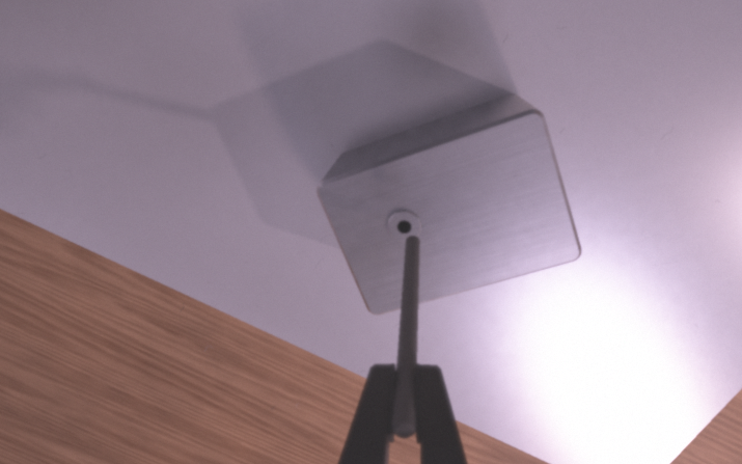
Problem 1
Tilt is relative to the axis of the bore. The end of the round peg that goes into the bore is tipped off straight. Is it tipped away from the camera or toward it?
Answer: toward
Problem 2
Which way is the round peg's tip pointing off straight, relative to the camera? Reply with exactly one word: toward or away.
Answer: toward
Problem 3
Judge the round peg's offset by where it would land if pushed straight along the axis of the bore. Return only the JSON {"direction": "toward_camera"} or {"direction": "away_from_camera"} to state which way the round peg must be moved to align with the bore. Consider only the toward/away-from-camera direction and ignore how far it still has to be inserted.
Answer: {"direction": "away_from_camera"}
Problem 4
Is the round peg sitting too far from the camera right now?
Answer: No
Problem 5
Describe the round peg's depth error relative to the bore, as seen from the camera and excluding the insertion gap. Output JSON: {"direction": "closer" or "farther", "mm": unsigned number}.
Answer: {"direction": "closer", "mm": 0.7}
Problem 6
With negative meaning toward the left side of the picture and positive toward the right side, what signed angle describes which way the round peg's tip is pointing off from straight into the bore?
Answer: -2°
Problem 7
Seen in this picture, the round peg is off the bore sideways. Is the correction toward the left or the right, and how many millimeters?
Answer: Toward the left, 3.3 mm
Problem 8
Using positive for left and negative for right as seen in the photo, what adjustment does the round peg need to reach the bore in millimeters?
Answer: +3.3 mm
